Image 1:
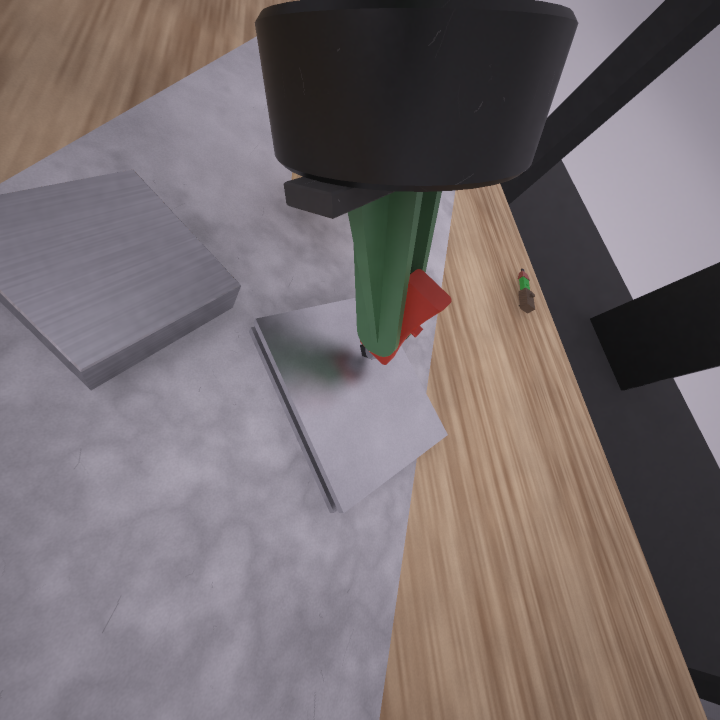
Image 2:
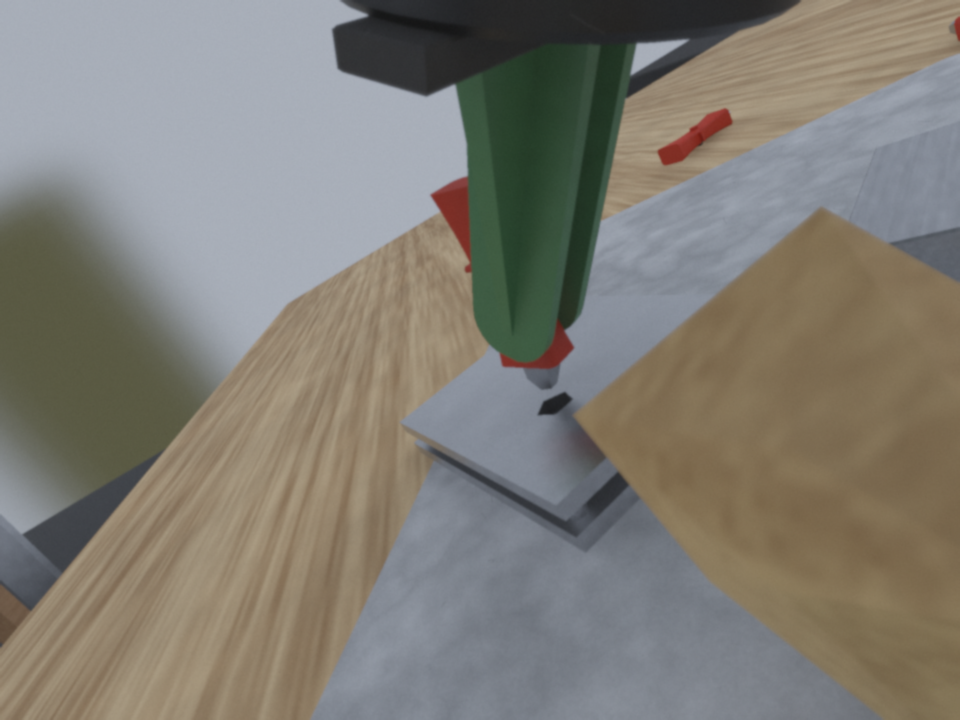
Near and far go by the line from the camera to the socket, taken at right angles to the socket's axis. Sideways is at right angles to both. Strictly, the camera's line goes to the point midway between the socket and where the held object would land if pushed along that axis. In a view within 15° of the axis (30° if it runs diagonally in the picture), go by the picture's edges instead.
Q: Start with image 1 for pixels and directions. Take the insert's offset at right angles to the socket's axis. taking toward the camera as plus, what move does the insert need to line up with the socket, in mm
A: -4 mm
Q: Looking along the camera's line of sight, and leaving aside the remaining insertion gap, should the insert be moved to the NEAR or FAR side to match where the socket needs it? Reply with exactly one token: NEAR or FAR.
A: FAR
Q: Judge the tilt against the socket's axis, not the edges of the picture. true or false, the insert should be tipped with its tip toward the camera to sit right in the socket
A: true
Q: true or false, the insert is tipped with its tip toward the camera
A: false
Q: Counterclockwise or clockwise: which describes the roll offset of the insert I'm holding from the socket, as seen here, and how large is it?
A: Counterclockwise, 17.4°.
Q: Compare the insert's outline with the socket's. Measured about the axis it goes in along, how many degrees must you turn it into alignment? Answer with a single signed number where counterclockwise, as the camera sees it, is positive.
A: -17.4 degrees
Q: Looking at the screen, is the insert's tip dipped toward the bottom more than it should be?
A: Yes
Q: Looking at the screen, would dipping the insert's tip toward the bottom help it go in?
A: No
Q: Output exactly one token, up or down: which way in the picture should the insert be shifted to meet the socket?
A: up
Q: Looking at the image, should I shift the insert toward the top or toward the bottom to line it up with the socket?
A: Shift it toward the top of the image.
